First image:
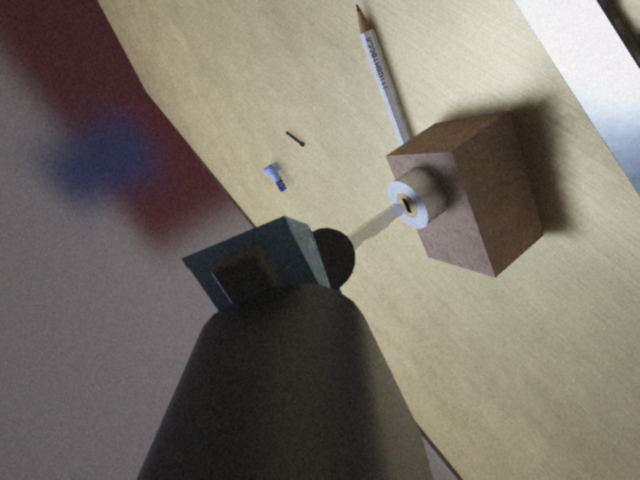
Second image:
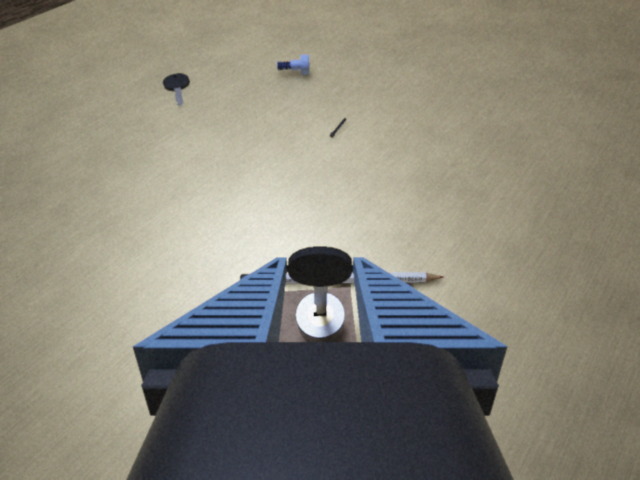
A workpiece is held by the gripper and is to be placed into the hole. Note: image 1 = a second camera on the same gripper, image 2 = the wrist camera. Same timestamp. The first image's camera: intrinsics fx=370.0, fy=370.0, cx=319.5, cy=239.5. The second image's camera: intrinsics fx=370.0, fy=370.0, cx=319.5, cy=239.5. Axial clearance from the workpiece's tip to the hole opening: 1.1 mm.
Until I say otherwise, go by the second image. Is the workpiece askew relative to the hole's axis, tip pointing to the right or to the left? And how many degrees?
1° left
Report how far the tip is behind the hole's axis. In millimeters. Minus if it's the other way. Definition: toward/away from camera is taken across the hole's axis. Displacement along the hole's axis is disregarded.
0.8
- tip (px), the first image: (403, 206)
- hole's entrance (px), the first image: (406, 205)
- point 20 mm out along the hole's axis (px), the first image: (373, 230)
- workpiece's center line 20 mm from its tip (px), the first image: (369, 230)
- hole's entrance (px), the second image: (320, 313)
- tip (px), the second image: (319, 311)
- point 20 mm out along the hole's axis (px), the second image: (319, 296)
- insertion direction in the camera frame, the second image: [0.02, 0.57, 0.82]
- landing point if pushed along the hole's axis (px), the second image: (320, 312)
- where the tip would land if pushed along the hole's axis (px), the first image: (405, 205)
